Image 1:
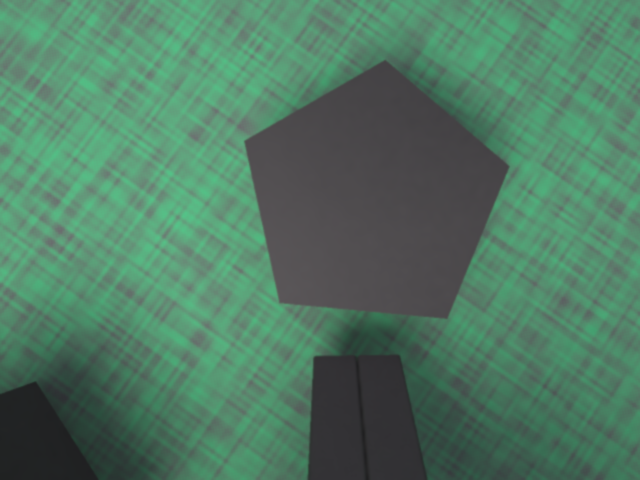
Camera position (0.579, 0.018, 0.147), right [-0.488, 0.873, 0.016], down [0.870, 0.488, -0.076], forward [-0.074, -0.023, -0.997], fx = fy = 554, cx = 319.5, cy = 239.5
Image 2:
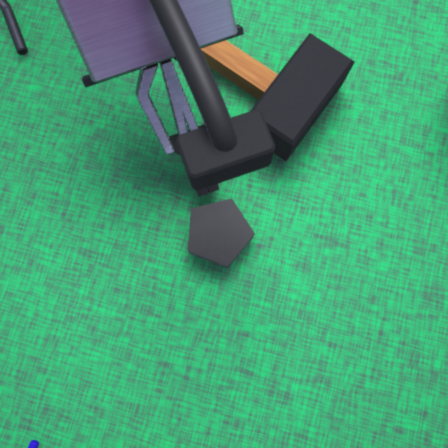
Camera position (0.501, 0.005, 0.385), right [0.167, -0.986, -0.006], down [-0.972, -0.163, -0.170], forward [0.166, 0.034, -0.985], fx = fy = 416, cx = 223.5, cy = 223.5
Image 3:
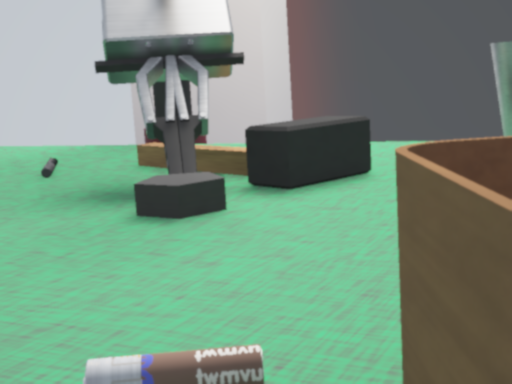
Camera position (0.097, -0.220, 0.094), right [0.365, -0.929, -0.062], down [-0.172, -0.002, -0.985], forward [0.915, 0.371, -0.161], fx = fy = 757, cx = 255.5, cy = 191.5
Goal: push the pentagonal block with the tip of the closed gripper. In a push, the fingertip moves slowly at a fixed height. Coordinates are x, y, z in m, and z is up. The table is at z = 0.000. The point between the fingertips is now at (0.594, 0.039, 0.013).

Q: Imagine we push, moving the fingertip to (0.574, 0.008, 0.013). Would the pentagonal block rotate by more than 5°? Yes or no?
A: Yes

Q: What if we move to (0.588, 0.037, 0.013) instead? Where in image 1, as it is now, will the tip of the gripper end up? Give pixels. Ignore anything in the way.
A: (360, 352)

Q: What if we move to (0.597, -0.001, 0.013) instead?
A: (201, 308)

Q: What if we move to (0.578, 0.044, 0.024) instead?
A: (414, 332)
